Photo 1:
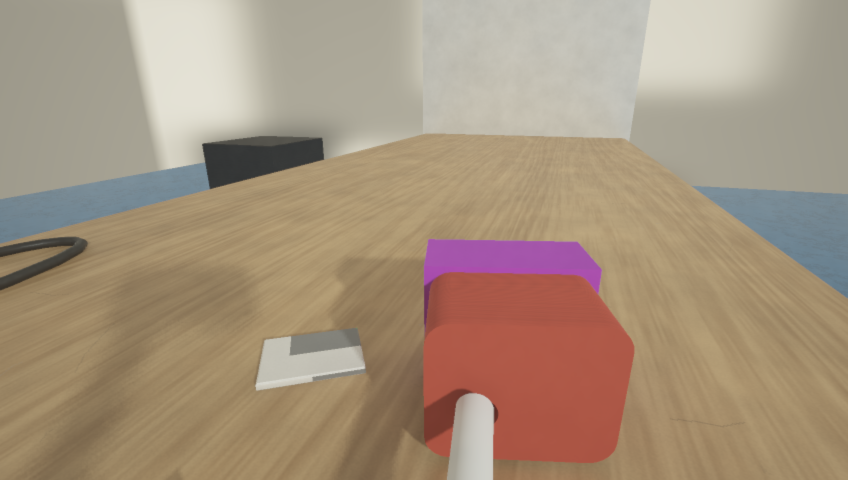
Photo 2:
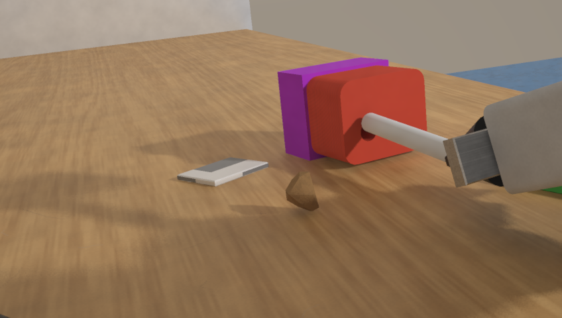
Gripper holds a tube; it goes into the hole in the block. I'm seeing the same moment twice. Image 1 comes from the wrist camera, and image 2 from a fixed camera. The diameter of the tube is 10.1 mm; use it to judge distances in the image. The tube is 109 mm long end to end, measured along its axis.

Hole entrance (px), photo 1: (480, 414)
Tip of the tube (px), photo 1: (474, 408)
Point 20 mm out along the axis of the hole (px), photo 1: (485, 474)
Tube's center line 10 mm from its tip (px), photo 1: (472, 438)
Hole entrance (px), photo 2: (368, 131)
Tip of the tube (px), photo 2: (369, 122)
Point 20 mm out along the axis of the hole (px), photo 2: (391, 136)
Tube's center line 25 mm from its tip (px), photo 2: (395, 131)
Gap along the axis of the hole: 5 mm
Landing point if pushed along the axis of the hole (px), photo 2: (364, 121)
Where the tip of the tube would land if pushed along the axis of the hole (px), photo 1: (473, 396)
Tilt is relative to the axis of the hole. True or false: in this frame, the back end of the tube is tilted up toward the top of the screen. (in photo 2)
False
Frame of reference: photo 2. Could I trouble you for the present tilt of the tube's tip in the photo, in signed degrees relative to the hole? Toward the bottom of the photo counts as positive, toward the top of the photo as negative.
-4°
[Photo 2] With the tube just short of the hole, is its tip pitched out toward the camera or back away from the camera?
Back away from the camera
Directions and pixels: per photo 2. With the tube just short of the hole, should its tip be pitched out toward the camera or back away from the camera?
Out toward the camera
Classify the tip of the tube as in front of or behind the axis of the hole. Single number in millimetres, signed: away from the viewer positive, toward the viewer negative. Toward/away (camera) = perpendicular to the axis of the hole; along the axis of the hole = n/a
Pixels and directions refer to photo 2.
-4
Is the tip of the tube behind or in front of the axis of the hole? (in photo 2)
In front
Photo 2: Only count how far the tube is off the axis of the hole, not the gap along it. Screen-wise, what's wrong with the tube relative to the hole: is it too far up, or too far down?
It's too far up on the screen.
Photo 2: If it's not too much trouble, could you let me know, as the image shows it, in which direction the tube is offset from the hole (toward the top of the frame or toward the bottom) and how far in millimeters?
Toward the top of the frame, 5 mm
